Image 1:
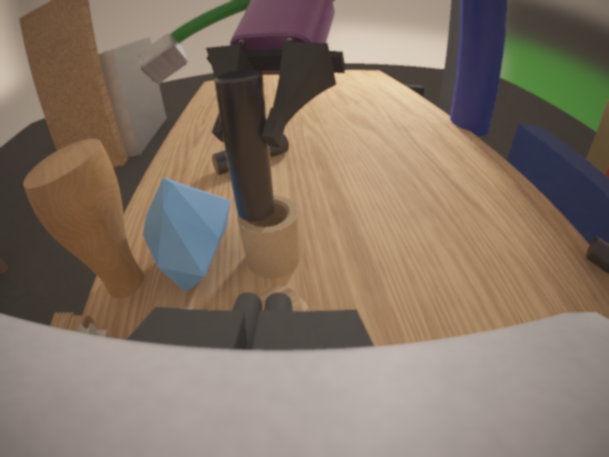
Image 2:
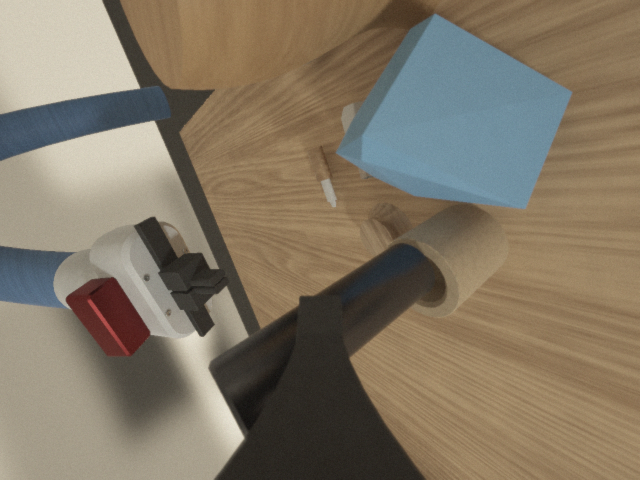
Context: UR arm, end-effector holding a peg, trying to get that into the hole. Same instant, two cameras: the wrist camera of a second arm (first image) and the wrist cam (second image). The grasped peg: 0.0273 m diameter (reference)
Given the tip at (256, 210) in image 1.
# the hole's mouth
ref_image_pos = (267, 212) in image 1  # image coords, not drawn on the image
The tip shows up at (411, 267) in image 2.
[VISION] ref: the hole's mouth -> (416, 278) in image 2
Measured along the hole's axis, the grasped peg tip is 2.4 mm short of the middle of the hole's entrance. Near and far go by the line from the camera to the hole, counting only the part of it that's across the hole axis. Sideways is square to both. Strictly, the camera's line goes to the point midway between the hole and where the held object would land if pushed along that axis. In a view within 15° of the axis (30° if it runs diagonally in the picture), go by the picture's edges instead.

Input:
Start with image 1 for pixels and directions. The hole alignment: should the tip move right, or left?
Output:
right

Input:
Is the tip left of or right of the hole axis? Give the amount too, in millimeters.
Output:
7.6 mm left
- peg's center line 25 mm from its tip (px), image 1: (251, 180)
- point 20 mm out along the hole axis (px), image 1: (264, 189)
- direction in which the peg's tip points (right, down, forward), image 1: [0.02, 0.75, 0.66]
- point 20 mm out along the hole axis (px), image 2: (390, 298)
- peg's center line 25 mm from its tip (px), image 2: (376, 292)
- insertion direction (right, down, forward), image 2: [0.78, -0.40, 0.49]
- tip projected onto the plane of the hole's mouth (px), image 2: (414, 265)
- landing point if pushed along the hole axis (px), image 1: (256, 213)
